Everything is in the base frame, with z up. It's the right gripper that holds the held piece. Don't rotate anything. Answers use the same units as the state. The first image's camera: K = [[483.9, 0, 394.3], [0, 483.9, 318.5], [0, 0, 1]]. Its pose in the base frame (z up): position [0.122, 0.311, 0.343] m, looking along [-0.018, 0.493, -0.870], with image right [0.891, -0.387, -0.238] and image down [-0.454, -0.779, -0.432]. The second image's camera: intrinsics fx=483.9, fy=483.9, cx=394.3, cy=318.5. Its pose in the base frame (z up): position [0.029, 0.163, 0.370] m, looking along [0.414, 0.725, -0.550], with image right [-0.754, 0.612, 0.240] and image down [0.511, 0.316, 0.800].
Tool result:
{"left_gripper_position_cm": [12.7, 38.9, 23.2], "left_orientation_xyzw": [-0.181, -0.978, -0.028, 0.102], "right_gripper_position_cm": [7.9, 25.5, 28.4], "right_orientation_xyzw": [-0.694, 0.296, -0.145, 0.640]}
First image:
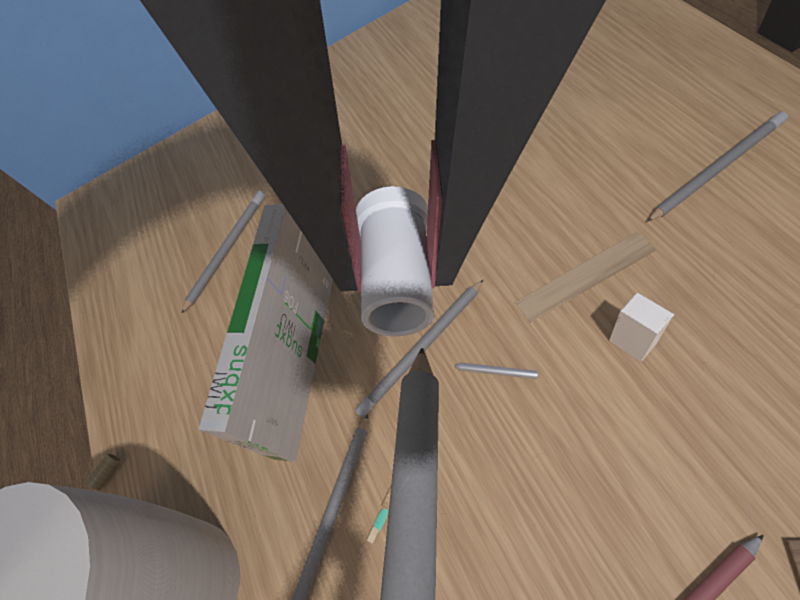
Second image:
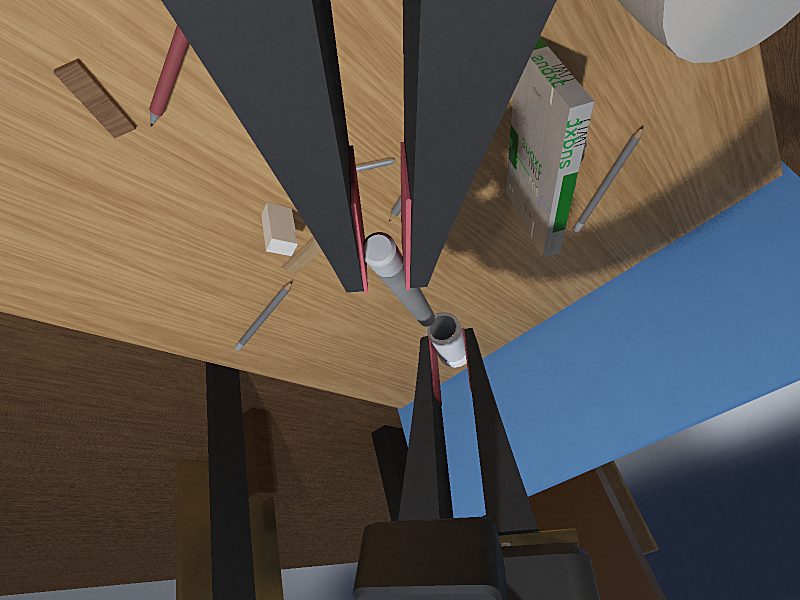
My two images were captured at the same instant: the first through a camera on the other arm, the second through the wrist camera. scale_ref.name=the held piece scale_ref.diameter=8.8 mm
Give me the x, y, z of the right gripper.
[7.9, 25.5, 28.4]
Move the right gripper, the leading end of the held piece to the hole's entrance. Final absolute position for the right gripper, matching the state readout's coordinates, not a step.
[7.7, 26.5, 28.6]
